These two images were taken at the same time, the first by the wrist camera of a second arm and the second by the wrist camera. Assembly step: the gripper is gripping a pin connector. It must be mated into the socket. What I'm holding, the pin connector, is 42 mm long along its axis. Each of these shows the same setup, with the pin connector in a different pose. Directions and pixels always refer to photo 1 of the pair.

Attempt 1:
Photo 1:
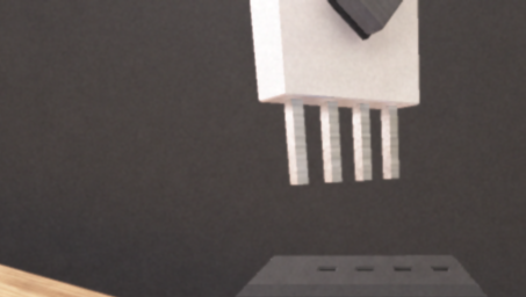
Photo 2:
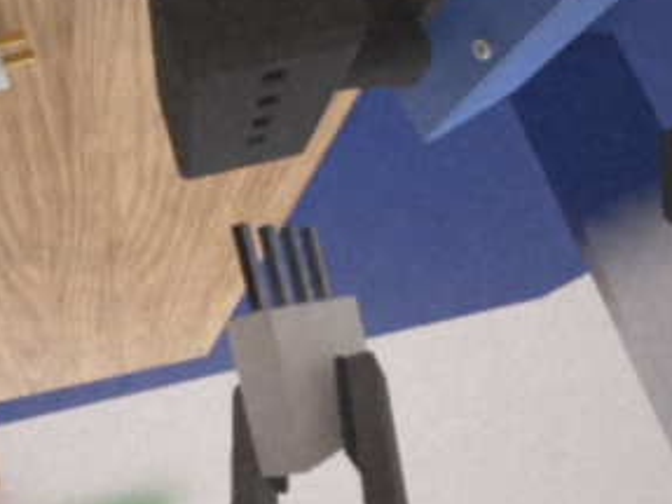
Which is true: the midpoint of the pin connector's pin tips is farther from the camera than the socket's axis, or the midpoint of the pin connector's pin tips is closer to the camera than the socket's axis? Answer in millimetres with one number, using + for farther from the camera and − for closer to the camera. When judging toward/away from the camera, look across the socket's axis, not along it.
1.8
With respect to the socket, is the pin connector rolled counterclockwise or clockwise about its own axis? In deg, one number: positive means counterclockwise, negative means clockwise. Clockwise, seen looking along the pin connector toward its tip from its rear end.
41
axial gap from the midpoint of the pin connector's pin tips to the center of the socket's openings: 18.1 mm

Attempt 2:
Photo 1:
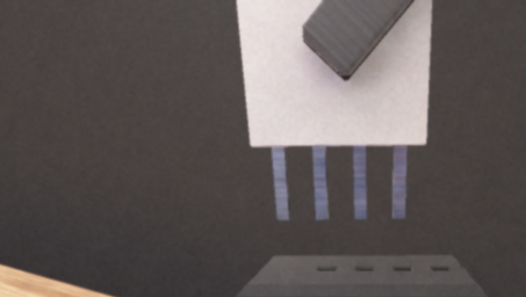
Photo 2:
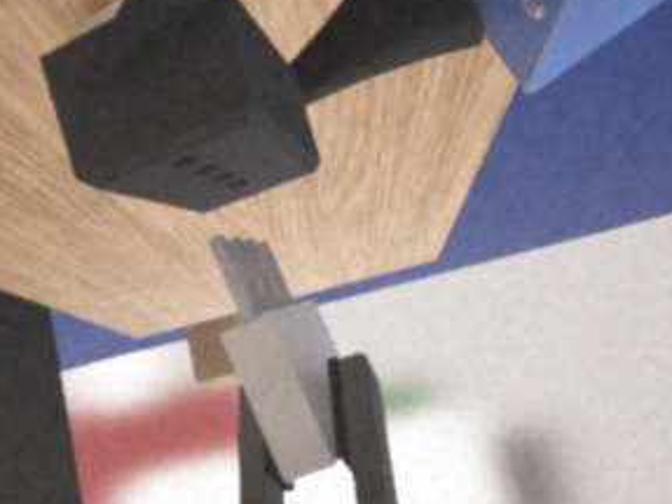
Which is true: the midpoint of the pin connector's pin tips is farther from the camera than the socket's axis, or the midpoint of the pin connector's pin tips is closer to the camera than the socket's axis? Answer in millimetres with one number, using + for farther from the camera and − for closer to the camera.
1.8
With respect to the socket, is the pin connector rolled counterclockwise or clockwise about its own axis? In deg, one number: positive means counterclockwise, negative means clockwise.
1
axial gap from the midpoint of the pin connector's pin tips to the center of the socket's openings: 10.5 mm

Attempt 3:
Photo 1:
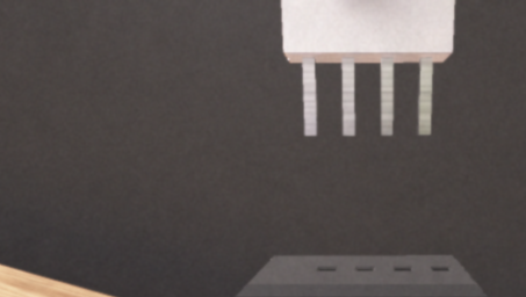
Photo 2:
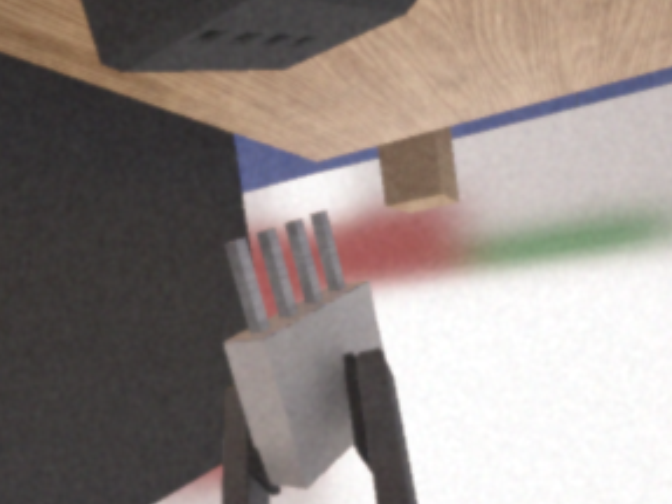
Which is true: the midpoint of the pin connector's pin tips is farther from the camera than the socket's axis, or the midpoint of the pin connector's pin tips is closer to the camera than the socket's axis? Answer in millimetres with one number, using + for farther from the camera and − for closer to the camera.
7.7
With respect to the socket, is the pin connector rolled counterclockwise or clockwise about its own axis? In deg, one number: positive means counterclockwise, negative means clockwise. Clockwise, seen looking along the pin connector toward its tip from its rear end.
3
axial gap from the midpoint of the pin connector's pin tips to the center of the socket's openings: 27.3 mm

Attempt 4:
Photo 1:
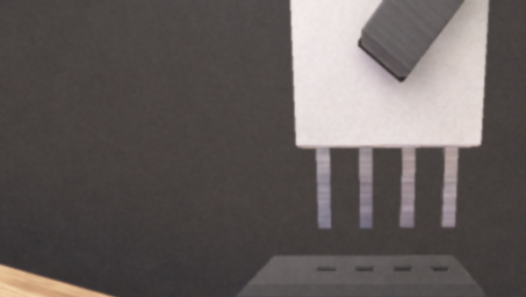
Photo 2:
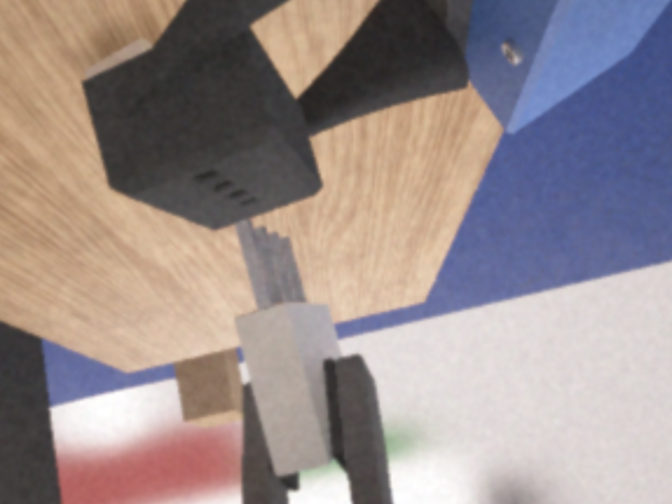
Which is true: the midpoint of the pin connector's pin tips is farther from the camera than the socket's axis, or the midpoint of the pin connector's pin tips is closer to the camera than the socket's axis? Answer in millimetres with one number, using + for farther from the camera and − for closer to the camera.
-4.6
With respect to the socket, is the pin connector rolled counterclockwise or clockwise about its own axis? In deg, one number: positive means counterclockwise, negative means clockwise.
2
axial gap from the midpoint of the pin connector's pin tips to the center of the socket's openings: 9.6 mm

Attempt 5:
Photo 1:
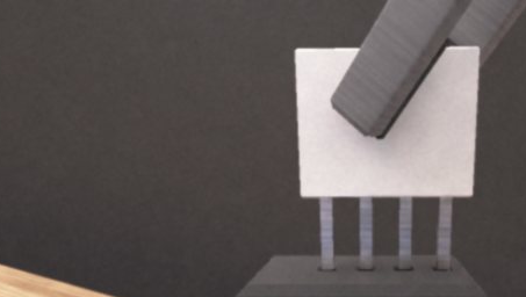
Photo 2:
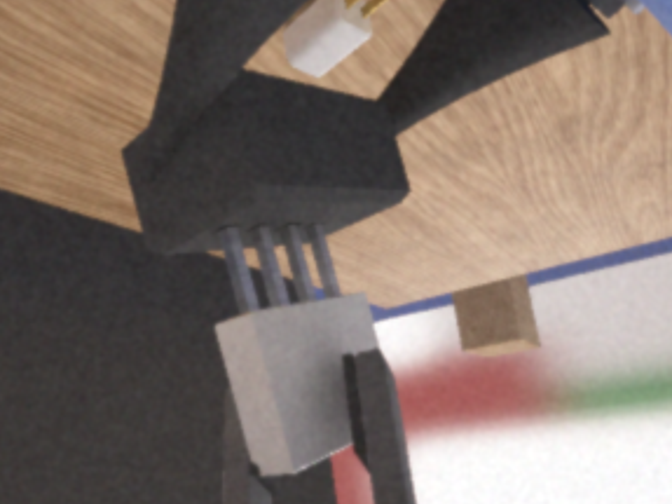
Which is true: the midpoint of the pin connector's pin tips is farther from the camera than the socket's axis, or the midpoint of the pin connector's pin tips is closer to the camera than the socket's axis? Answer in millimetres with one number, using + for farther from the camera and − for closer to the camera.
-0.2
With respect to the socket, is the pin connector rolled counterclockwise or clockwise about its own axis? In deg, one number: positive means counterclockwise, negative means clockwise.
0
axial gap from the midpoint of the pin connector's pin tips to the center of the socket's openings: 0.2 mm
